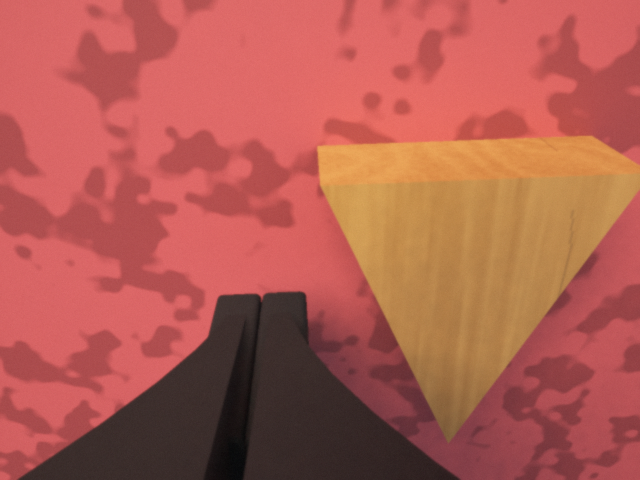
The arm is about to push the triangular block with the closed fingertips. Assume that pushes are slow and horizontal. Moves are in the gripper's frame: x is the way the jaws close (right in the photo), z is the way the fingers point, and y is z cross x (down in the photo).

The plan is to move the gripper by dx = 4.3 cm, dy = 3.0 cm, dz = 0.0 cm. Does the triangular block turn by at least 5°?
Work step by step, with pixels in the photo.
The push goes from [264, 315] to [480, 418].
In the photo, it goes mostly right.
The center of mass is at [456, 259]. Projected to the push's height, it's at [464, 274].
The push's line passes below the center of mass.
Pushing right, below the center of mass, turns it counterclockwise.
Answer: Yes.
